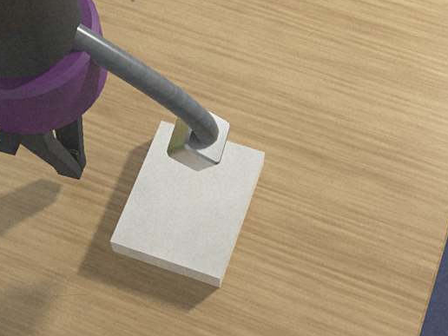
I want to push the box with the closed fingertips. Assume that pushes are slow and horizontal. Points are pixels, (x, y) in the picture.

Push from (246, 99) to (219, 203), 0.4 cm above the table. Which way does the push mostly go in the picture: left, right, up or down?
down

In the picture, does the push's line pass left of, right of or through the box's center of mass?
Right of it

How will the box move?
It slides, and turns clockwise by about 15° (seen from above).
